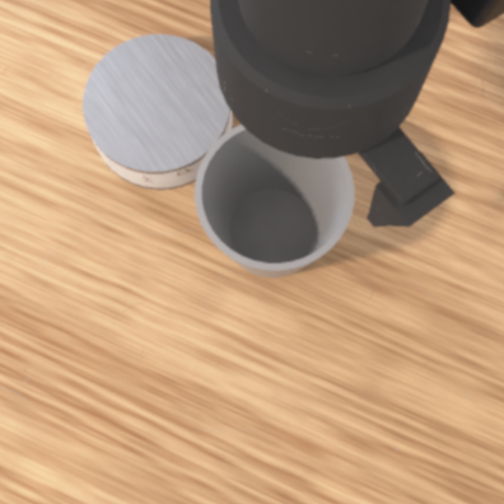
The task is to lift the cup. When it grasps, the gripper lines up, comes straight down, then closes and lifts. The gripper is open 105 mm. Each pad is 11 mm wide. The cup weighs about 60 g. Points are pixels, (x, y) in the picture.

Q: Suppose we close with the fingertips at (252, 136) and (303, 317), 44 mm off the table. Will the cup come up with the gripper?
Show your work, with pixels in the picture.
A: Way in: clear.
The fingers overlap it by 34 mm from their tips.
Width at the pads: 77 mm
Once gripped, the pads press on it head-on.
Weight: about 60 g
Center of mass: (273, 214), 2 mm horizontally from the middle of where it's gripped
The pads can hold that.
Answer: Yes
